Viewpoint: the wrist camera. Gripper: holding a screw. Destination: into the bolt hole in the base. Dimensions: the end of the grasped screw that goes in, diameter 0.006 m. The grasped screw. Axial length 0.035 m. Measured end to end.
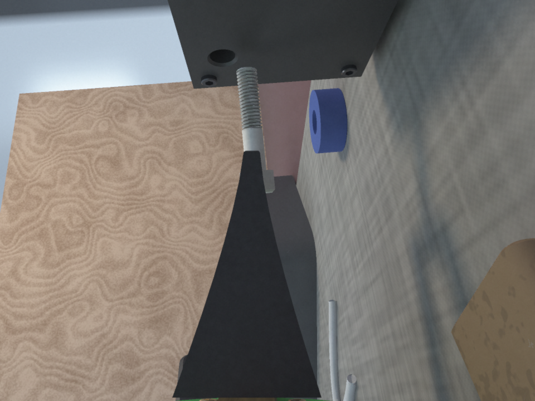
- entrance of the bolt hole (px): (222, 58)
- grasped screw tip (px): (246, 70)
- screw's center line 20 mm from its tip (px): (253, 139)
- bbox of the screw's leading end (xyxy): [236, 66, 256, 73]
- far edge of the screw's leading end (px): (246, 73)
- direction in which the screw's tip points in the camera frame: [-0.10, -0.99, 0.04]
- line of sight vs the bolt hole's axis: 57.5°
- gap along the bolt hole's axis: 0.46 cm
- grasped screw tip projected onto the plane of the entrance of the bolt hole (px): (245, 55)
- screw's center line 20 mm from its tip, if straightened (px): (252, 136)

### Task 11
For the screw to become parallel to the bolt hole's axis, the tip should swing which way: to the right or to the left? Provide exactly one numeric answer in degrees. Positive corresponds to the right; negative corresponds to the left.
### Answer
0.4

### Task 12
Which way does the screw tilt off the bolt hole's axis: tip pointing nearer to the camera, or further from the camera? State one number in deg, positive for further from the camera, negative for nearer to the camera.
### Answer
-10.9
